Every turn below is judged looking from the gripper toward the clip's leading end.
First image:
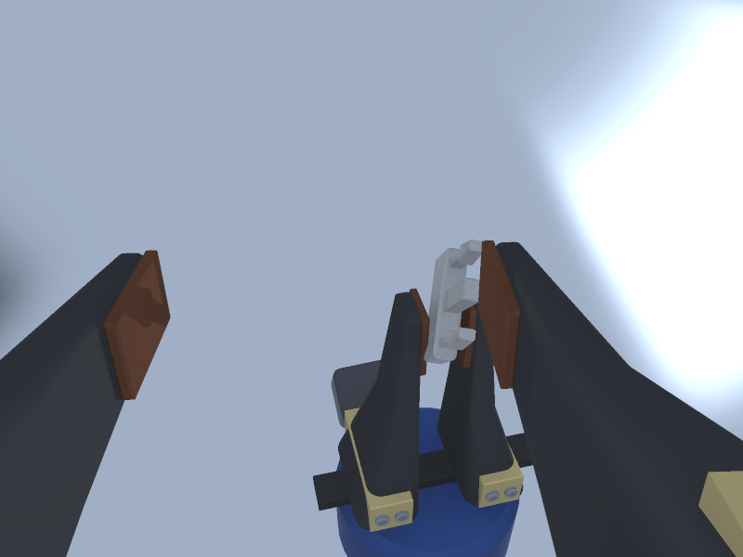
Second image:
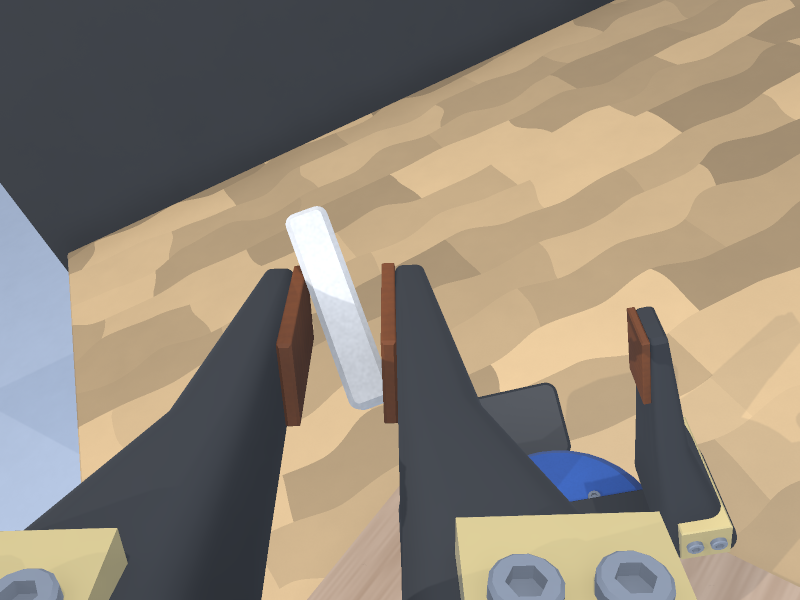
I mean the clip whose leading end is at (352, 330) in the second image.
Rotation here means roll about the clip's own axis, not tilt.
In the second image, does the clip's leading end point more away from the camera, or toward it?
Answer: away
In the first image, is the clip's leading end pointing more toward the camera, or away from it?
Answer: toward
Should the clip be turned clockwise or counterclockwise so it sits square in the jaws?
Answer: clockwise
